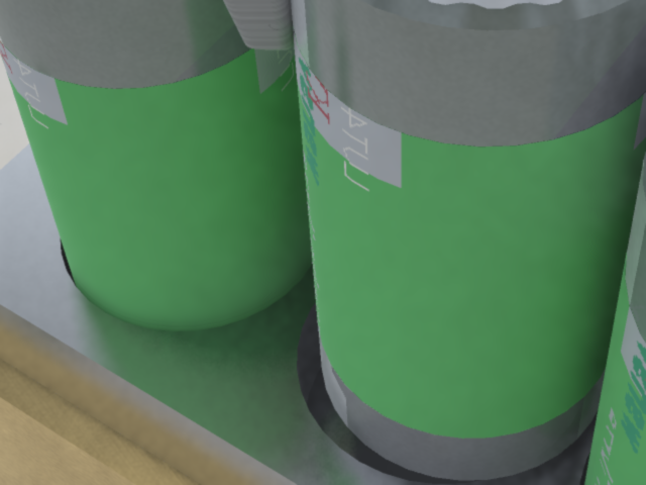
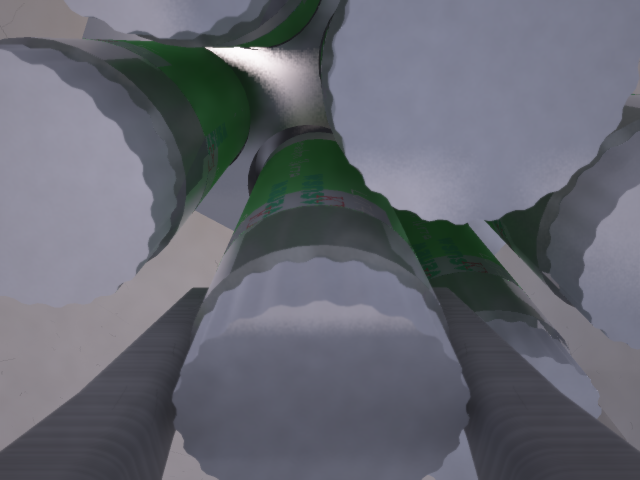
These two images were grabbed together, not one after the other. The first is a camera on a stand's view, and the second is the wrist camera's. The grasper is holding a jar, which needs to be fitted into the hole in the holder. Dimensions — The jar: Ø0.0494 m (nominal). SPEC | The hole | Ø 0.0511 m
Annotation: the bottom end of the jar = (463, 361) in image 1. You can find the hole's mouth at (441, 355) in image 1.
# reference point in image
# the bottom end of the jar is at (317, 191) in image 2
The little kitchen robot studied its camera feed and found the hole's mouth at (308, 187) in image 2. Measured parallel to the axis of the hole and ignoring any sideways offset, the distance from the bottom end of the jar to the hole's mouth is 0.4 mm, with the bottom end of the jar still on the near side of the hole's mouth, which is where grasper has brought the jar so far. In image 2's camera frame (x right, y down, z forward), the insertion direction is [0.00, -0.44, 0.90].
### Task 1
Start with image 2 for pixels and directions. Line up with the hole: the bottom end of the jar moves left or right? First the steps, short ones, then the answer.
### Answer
Leading end at (317, 191), hole at (308, 187)
Gap along the axis ≈ 0.4 mm
Pushed straight in, it lands at (317, 190)
Its miss has a component of 9.1 px right
Scale that way ≈ 2.38 px/mm
Offset = 9.1 / 2.38 = 3.8 mm
=> Left
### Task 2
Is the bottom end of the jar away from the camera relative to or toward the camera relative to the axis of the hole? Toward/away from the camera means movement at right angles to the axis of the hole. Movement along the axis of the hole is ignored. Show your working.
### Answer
Image 2: leading end at (317, 191), hole at (308, 187)
Image 1: leading end at (463, 361), hole at (441, 355)
Let g be the gap along the axis, d the offset away from image 2's camera, and s the offset to the right in image 2
s ≈ 3.8 mm
In image 2 it looks 1.2 mm out along the axis: 0.32 g + 0.95 d - 0.03 s = 1.2
In image 1 it looks -1.0 mm out along the axis: 0.56 g - 0.83 d - 0.04 s = -1.0
Solving: g = 0.4 mm, d = 1.3 mm
=> Away
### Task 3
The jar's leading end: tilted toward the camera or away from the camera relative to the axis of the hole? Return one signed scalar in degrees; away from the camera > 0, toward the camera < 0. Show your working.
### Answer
If it were straight, the jar would be seen about 19° from end-on
It's seen about 19° from end-on
Its rear end leans 19 - 19 = 0°
=> 0
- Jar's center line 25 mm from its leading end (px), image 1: (468, 272)
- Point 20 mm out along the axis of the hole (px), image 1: (443, 286)
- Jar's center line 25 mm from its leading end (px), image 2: (318, 213)
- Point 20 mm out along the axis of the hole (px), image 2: (307, 204)
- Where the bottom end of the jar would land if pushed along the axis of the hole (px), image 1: (463, 362)
